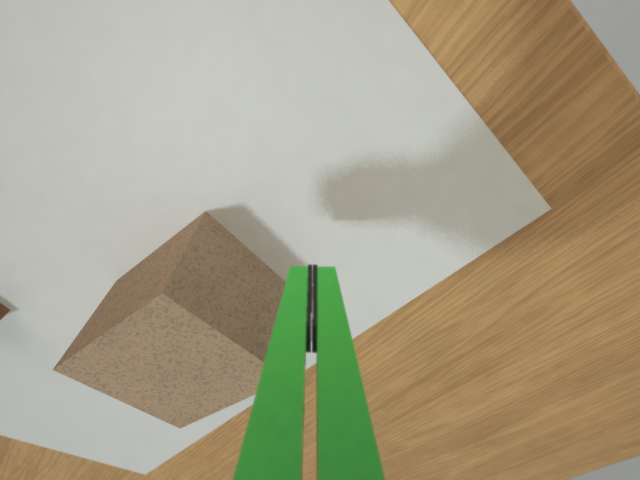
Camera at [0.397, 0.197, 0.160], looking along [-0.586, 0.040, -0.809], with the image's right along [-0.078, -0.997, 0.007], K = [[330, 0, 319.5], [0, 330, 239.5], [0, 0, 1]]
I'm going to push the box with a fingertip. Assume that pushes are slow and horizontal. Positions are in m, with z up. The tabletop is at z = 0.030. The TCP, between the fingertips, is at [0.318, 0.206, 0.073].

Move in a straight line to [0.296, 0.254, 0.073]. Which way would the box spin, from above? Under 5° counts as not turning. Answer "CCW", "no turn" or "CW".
CCW

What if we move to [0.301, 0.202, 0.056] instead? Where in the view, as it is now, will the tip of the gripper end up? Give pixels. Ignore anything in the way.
[324, 278]

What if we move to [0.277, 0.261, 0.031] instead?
[217, 286]

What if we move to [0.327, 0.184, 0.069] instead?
[371, 244]

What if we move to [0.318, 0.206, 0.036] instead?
[313, 221]

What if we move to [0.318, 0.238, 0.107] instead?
[195, 368]

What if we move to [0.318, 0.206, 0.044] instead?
[313, 232]
